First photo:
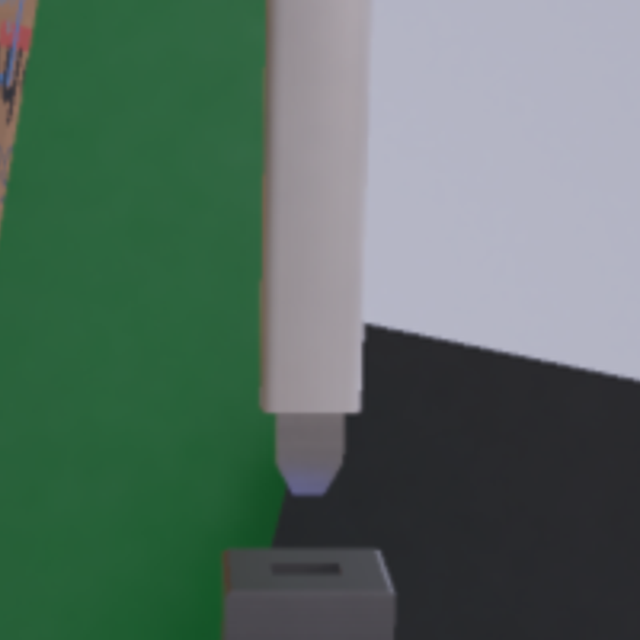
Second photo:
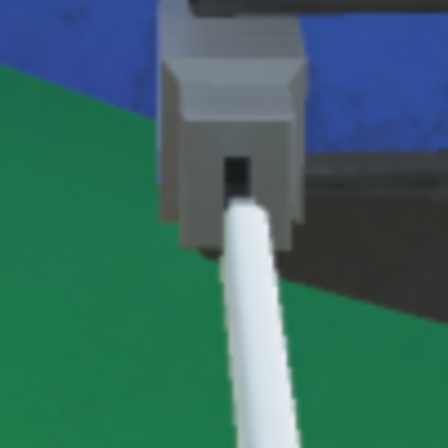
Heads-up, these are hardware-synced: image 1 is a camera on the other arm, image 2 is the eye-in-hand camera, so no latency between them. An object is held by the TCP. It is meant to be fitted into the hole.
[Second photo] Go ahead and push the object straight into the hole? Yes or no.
Yes. It's lined up and straight, so guide it straight in.
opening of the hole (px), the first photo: (305, 568)
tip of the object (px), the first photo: (307, 492)
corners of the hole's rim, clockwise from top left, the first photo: (270, 563), (339, 563), (342, 574), (271, 574)
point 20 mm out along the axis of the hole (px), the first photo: (312, 286)
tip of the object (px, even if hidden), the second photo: (240, 214)
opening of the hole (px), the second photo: (237, 185)
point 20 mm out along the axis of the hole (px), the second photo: (250, 298)
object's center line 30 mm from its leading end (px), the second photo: (263, 406)
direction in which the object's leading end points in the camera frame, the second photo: [0.02, -0.35, 0.94]
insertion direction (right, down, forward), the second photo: [0.02, -0.35, 0.94]
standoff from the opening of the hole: 6 mm
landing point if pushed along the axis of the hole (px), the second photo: (237, 185)
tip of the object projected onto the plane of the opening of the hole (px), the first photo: (305, 568)
